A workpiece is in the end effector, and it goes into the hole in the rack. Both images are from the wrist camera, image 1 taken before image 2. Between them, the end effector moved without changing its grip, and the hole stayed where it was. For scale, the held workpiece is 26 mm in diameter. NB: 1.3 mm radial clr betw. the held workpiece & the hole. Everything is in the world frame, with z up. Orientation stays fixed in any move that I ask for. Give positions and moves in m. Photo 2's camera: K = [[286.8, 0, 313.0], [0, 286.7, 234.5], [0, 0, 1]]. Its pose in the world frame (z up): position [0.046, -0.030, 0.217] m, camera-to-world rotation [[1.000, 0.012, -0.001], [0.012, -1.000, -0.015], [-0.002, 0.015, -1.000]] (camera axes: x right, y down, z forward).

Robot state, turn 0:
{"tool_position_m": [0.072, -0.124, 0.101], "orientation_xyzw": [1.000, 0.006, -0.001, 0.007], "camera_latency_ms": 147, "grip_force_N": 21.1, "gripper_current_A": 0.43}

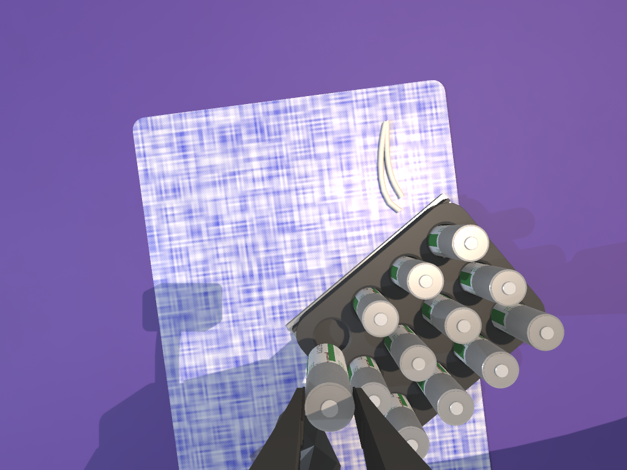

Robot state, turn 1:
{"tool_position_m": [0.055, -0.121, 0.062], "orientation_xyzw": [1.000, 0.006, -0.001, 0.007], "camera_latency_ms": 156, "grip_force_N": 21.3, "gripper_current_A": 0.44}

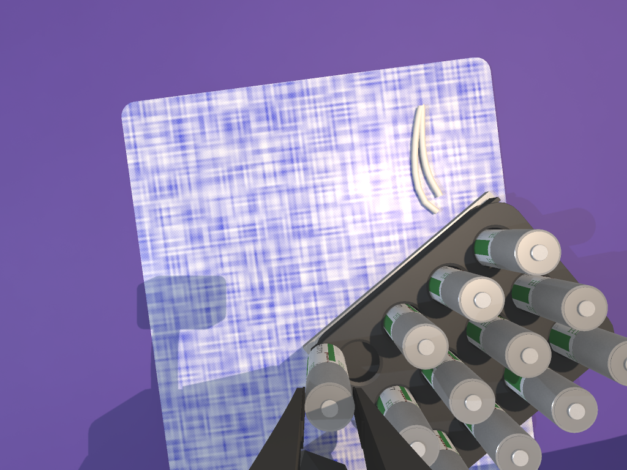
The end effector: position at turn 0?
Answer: [0.072, -0.124, 0.101]
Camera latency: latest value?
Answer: 156 ms
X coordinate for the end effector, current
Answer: 0.055
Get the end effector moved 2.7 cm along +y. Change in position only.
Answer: [0.000, 0.027, 0.000]
